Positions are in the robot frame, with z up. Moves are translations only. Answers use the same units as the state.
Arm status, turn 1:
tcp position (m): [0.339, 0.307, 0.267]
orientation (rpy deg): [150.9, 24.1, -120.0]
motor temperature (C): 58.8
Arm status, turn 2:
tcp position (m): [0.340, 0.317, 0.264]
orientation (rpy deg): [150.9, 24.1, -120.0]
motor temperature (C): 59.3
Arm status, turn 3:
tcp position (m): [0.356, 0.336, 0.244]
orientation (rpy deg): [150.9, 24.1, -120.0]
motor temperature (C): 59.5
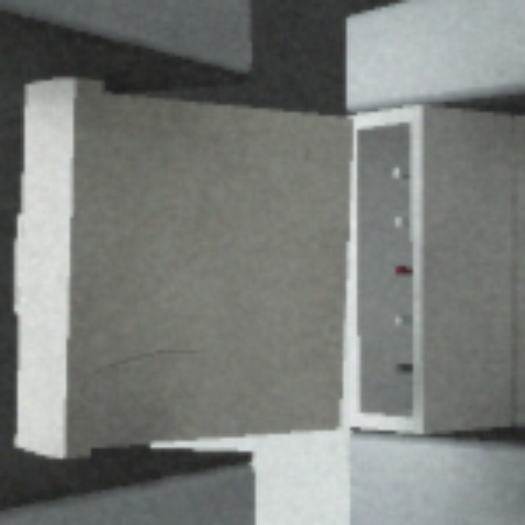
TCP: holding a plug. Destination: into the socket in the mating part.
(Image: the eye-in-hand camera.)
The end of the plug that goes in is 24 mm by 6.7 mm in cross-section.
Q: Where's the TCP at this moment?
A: [0.356, 0.336, 0.244]

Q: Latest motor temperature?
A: 59.5 C
